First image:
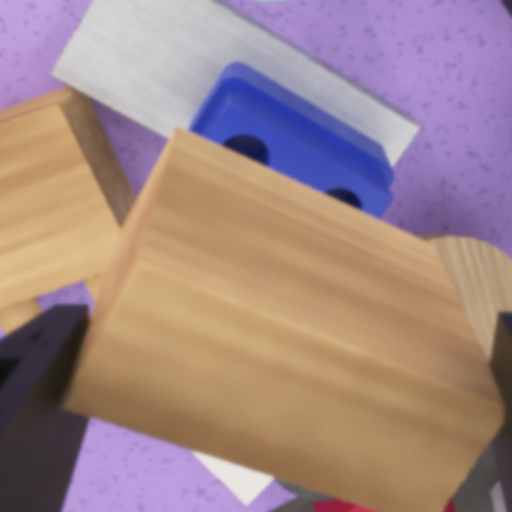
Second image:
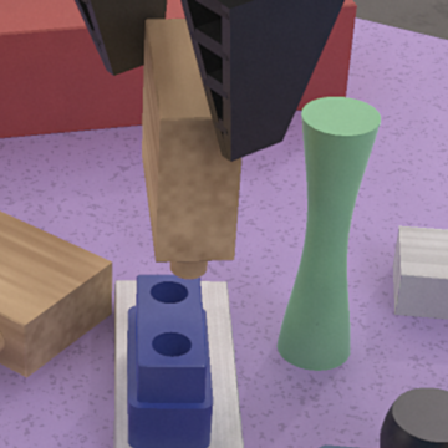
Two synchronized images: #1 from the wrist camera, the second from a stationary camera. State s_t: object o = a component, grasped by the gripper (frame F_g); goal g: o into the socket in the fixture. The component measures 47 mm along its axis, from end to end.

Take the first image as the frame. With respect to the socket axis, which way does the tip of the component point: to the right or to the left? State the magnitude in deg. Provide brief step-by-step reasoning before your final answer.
Tip at (280, 205)
30 mm back along its center line: (291, 312)
If it were straight, that would be at (282, 307)
The difference has a component of 8.5 px to the right
At about 8.24 px/mm, that's 8.5 / 8.24 = 1.0 mm
Its rear end leans asin(1.0 / 30) = 2° that way, so its tip points to the left
Answer: left, 2°
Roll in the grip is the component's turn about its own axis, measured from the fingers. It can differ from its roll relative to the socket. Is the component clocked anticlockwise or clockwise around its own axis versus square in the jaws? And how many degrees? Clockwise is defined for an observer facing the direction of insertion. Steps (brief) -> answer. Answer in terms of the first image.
Across its tip, its midline runs from (197, 167) to (358, 240)
Square in the fingers, that would run from (187, 206) to (369, 204)
So it's rolled about 27° clockwise
Answer: clockwise, 27°
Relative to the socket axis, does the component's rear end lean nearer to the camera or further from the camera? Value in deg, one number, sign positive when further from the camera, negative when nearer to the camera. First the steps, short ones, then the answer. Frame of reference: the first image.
Tip at (280, 205)
30 mm back along its center line: (291, 312)
If it were straight, that would be at (282, 307)
The difference has a component of 5.9 px further from the camera
At about 7.17 px/mm, that's 5.9 / 7.17 = 0.8 mm
Its rear end leans asin(0.8 / 30) = 2° that way, so its tip points nearer to the camera
Answer: 2
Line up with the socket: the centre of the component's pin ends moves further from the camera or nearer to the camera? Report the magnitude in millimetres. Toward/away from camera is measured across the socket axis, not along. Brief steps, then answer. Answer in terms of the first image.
The first image: tip at (280, 205), socket at (292, 185)
The second image: tip at (184, 242), socket at (170, 317)
Let g be the gap along the axis, d the offset away from the first image's camera, and s the offset to the right in the first image
s ≈ -2.0 mm
In the first image it looks 3.1 mm out along the axis: 0.39 g + 0.92 d + 0.02 s = 3.1
In the second image it looks 17.8 mm out along the axis: 0.8 g - 0.36 d - 0.48 s = 17.8
Solving: g = 19.0 mm, d = -4.6 mm
Answer: further, 4.6 mm
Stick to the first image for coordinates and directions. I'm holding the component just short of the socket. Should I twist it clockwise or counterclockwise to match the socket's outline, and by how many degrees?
Clockwise, 3 degrees.
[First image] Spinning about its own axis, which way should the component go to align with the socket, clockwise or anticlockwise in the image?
It should go clockwise.
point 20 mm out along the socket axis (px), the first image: (294, 233)
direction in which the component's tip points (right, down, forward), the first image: [-0.16, -0.31, 0.94]
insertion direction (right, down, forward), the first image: [-0.13, -0.28, 0.95]
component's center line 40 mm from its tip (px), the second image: (191, 94)
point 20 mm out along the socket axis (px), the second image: (173, 248)
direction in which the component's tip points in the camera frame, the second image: [-0.01, 0.76, 0.64]
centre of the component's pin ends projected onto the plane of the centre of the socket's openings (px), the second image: (181, 307)
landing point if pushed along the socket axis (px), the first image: (280, 162)
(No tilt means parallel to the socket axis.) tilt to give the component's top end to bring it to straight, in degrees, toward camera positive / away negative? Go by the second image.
-3°
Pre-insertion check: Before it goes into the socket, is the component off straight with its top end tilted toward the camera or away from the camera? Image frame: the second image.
Its top end is tilted 3° toward the camera.
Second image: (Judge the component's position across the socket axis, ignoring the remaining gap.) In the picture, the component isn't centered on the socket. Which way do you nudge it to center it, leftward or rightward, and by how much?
Leftward, 2.4 mm
